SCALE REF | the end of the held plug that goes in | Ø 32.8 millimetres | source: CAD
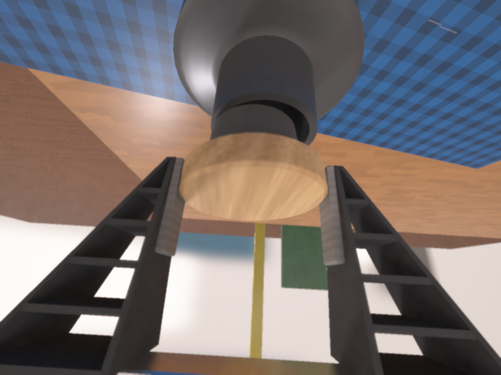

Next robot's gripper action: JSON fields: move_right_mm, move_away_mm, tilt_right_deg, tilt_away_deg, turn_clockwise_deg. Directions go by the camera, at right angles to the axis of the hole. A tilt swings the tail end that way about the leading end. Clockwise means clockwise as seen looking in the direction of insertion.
{"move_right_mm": 3.6, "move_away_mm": 0.0, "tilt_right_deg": -3, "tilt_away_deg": 2, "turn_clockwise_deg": 0}
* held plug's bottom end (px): (253, 136)
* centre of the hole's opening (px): (263, 134)
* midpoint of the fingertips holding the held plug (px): (254, 168)
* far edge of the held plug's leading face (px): (253, 158)
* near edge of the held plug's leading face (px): (253, 104)
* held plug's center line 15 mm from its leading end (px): (253, 171)
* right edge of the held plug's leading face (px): (294, 136)
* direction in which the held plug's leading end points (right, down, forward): [0.01, -0.91, 0.42]
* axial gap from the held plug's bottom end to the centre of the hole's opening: 1.0 mm
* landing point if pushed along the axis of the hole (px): (253, 133)
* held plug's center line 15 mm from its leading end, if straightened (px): (251, 171)
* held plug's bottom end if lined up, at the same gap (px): (263, 136)
